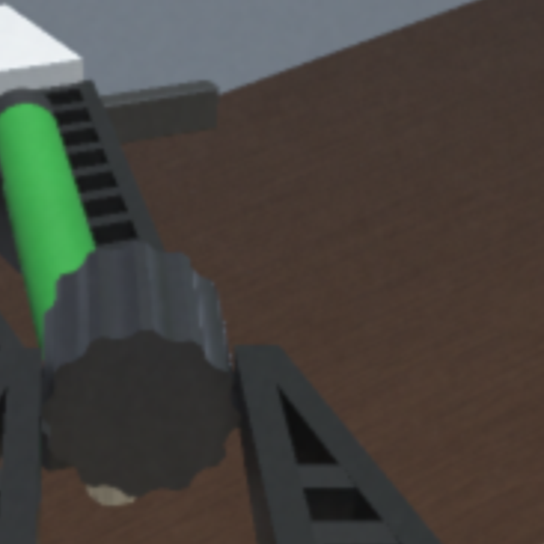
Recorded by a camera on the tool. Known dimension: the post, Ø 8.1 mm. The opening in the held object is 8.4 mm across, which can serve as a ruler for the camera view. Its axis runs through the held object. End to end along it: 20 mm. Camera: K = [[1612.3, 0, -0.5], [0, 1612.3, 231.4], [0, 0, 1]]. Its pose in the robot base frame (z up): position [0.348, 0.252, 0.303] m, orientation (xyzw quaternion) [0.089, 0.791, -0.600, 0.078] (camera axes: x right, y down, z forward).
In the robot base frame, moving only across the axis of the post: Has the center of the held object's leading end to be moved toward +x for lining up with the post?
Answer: Yes
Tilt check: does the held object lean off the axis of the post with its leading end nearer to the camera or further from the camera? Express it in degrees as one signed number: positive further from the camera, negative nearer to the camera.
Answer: 4
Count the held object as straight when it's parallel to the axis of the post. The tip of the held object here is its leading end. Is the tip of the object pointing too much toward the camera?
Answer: No
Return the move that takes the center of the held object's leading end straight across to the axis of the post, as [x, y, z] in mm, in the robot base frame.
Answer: [5.6, -6.2, -26.6]
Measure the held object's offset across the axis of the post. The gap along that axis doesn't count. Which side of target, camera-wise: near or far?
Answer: Near.
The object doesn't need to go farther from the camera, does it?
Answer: Yes, it does.
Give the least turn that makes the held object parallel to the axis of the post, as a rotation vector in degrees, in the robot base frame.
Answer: [-3, 2, 7]
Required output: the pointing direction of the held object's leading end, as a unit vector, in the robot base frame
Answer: [-0.12, -0.98, 0.17]
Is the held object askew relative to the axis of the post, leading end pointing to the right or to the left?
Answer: Right
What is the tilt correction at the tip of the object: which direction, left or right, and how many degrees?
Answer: Left, 7°
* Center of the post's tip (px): [118, 483]
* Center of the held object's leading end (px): [133, 321]
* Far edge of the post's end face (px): [124, 502]
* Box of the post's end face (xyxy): [92, 462, 143, 504]
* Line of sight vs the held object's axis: 30 degrees
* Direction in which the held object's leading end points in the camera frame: [0.04, -0.44, 0.90]
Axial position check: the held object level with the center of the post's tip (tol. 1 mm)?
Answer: No
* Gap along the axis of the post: 6.8 mm
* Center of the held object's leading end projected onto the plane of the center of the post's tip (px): [123, 291]
